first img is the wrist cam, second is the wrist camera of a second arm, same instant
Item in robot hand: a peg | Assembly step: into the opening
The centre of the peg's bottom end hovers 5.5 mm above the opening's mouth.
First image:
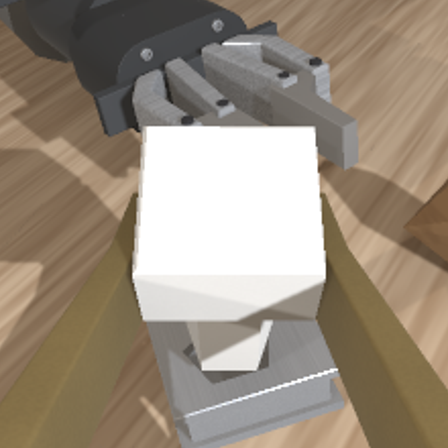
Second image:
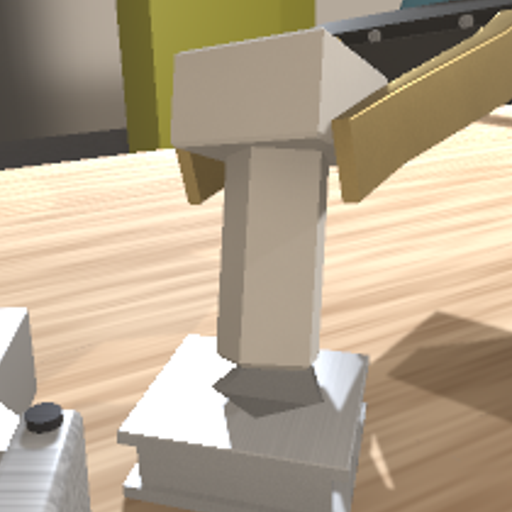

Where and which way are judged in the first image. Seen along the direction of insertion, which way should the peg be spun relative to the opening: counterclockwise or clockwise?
It should be spun counterclockwise.
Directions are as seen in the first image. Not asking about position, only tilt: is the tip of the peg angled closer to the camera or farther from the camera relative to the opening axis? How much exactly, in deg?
22° farther
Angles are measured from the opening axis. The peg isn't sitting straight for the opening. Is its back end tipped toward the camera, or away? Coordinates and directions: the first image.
Toward
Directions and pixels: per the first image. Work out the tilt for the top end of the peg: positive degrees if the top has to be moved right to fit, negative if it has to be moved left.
-4°
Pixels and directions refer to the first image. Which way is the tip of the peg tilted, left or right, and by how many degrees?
Left, 4 degrees
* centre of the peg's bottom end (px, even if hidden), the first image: (229, 337)
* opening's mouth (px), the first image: (229, 348)
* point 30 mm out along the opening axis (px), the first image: (215, 273)
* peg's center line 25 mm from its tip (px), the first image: (229, 299)
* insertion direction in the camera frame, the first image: [0.12, 0.75, 0.65]
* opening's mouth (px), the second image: (269, 384)
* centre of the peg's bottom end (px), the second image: (268, 362)
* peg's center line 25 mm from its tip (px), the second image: (274, 259)
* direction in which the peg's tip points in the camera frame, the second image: [-0.05, 1.00, 0.01]
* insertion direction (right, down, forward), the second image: [0.04, 0.93, 0.37]
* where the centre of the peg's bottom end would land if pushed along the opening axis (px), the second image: (269, 381)
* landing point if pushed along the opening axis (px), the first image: (231, 350)
